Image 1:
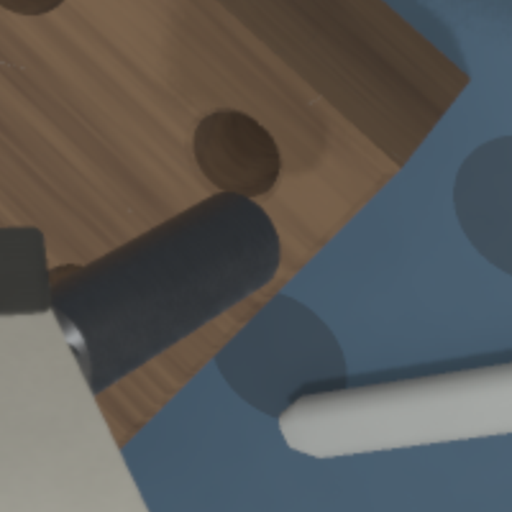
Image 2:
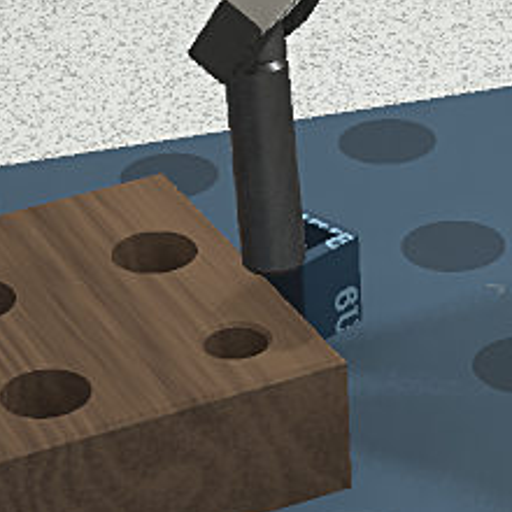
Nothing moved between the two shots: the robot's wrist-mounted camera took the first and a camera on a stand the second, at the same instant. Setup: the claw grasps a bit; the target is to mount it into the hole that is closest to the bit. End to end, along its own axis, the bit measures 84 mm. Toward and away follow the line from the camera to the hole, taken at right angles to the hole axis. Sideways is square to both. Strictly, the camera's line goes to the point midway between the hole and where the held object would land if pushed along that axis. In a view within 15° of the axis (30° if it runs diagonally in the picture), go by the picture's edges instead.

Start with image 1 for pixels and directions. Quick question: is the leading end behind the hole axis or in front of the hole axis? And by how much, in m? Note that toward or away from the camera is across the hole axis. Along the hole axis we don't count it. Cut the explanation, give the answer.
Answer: in front, 0.0053 m
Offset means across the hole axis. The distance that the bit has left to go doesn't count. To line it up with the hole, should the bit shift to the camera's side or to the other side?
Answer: the other side
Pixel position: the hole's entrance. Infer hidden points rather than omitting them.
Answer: (233, 157)
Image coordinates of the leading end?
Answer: (241, 237)
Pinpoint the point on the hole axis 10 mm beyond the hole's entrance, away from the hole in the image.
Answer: (197, 194)
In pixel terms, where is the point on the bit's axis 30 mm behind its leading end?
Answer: (83, 332)
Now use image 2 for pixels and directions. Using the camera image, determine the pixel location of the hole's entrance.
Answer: (235, 340)
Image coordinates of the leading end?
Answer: (274, 266)
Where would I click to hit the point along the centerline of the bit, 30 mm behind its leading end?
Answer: (259, 101)
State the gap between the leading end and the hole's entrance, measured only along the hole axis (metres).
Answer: 0.0169 m
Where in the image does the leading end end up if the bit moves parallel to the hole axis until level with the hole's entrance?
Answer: (279, 350)
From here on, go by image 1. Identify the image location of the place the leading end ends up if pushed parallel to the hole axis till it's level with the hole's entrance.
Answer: (300, 171)
